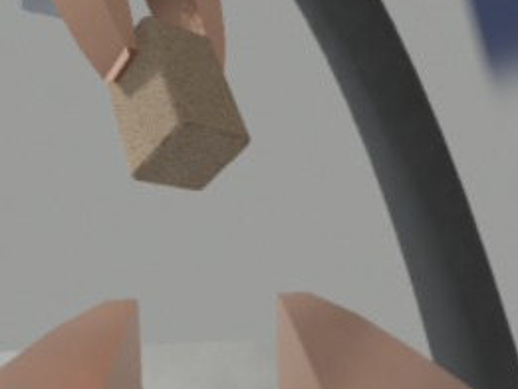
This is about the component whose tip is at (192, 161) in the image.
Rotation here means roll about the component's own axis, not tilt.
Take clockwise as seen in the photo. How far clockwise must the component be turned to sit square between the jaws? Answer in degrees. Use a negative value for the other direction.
-4.4
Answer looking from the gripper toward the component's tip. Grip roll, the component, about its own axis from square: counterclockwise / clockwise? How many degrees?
Counterclockwise, 4.4°
